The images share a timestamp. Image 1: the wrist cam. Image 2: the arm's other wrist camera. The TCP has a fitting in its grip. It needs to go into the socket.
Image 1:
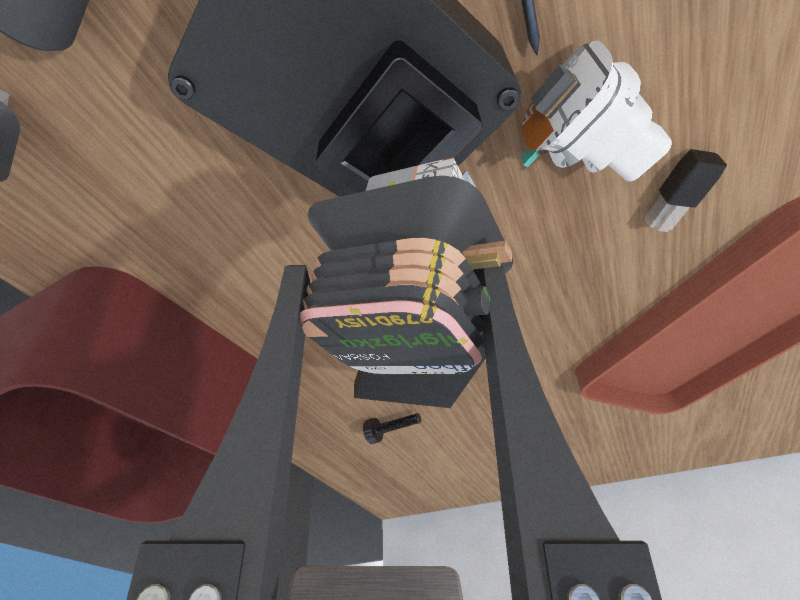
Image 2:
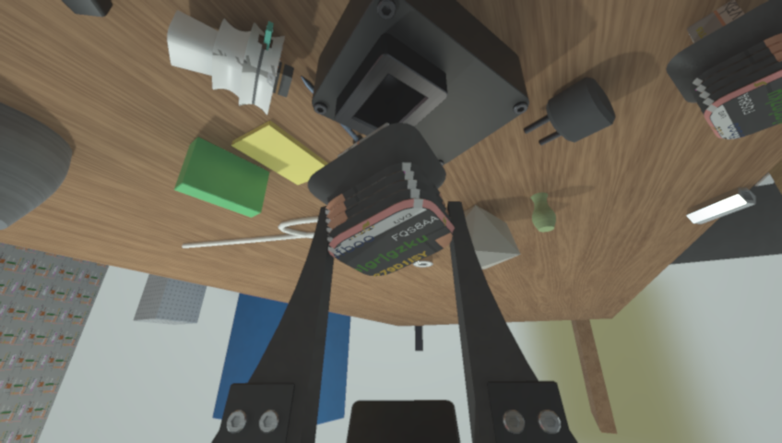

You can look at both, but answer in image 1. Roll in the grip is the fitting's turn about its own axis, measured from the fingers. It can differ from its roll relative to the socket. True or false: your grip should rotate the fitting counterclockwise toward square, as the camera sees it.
False

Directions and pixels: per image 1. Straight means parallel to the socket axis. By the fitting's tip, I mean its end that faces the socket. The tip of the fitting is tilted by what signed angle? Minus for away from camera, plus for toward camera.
+11°

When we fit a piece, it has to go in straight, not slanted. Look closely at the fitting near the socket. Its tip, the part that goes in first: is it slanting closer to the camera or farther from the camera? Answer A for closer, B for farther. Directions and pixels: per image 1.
A

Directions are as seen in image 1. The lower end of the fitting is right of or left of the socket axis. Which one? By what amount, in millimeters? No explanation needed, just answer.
6.7 mm right

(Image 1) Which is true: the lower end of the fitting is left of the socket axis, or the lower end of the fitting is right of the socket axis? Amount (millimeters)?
6.7 mm right

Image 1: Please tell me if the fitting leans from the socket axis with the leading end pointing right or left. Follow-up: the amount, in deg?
13° right

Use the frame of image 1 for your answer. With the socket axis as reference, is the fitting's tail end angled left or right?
left

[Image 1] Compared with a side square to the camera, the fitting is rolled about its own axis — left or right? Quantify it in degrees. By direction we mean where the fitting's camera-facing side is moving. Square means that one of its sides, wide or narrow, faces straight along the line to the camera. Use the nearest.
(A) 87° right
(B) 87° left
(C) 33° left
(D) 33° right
C

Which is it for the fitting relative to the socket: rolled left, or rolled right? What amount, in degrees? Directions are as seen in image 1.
25° right
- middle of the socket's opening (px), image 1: [397, 147]
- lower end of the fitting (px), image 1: [422, 186]
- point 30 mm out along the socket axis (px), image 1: [399, 206]
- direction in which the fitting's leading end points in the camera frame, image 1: [0.19, -0.85, 0.49]
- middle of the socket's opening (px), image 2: [388, 108]
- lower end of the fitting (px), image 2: [372, 150]
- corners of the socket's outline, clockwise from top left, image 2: [388, 75], [425, 98], [387, 134], [353, 118]
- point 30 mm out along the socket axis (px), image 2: [387, 162]
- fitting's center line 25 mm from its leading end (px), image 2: [382, 192]
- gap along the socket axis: 22.4 mm
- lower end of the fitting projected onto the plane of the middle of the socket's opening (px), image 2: [374, 110]
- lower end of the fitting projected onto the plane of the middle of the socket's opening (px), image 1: [418, 144]

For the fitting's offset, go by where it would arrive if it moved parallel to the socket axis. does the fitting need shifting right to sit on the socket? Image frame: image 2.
yes

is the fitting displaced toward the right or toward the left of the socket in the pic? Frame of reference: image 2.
toward the left
